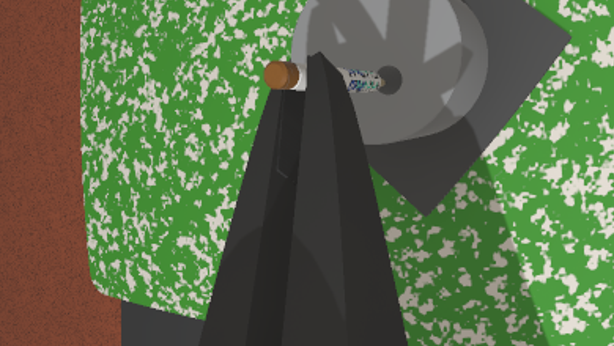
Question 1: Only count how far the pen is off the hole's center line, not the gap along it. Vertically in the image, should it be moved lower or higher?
Higher
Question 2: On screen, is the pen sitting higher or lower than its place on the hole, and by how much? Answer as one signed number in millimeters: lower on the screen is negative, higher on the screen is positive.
-1.3 mm
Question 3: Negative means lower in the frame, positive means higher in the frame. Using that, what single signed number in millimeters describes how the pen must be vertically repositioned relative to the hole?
+1.3 mm
